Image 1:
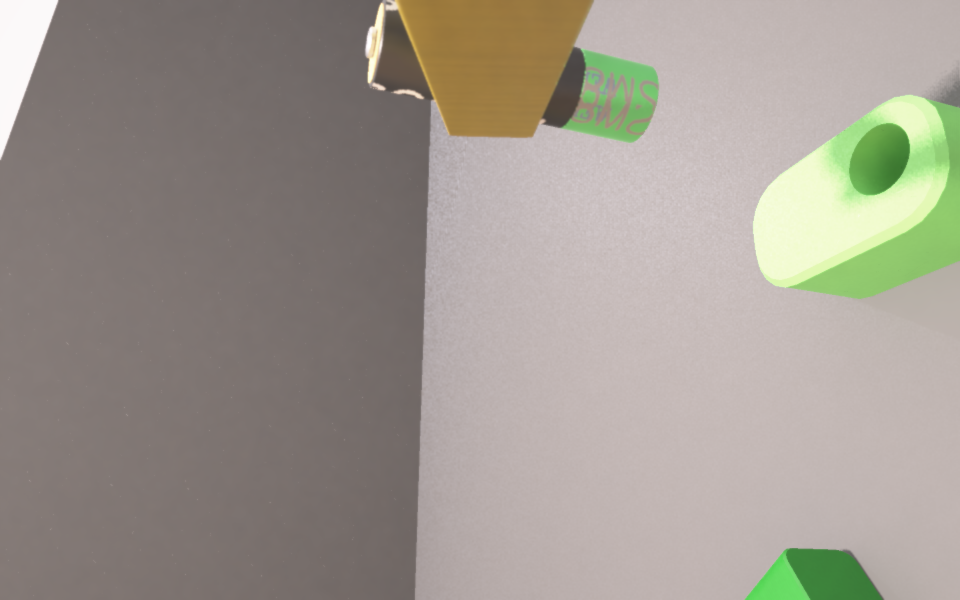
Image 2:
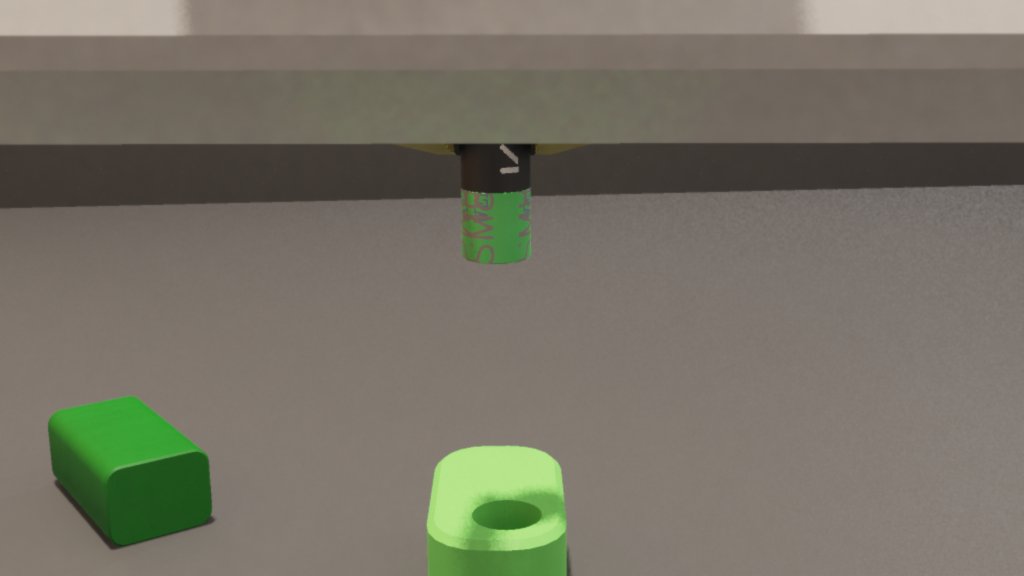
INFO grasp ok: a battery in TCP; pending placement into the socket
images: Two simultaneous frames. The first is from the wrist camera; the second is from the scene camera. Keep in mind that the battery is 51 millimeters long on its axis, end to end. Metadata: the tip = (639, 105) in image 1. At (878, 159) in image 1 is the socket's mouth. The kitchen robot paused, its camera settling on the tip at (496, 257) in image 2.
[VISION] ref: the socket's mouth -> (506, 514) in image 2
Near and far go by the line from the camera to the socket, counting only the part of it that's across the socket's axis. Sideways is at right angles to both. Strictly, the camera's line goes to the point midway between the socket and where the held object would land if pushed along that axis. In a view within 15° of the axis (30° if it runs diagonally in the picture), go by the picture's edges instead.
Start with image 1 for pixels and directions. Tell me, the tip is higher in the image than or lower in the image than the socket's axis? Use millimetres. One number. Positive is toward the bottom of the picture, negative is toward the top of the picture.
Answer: +0.1
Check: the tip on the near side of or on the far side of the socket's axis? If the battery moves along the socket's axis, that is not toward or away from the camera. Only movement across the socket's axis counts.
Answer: near side
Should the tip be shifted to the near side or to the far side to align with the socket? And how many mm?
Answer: far side, 2.6 mm
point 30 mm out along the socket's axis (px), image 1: (760, 132)
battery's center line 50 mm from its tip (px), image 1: (375, 43)
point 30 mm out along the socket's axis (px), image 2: (505, 385)
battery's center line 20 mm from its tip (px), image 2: (495, 161)
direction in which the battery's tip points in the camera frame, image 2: [0.01, 0.97, 0.24]
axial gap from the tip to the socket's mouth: 58.9 mm
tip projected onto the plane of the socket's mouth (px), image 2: (498, 518)
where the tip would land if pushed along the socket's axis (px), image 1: (886, 162)
